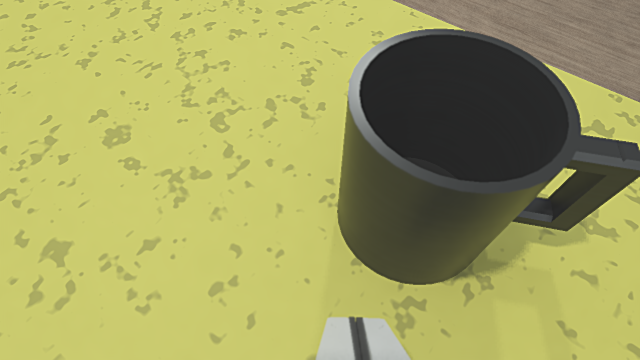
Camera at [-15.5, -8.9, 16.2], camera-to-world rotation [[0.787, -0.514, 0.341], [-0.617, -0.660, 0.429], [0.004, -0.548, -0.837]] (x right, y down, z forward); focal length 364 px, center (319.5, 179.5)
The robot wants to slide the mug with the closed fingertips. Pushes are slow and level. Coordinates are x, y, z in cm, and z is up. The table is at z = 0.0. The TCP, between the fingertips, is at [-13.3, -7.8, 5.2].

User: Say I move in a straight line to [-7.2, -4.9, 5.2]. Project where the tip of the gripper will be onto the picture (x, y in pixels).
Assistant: [425, 156]

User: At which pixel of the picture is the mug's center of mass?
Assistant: [440, 178]

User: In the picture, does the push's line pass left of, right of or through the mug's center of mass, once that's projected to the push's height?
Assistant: Left of it

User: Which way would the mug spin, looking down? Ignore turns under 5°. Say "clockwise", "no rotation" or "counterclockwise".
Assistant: clockwise

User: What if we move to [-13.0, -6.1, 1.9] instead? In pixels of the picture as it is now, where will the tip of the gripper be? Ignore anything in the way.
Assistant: [324, 300]

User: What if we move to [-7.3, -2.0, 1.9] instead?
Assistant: [363, 160]
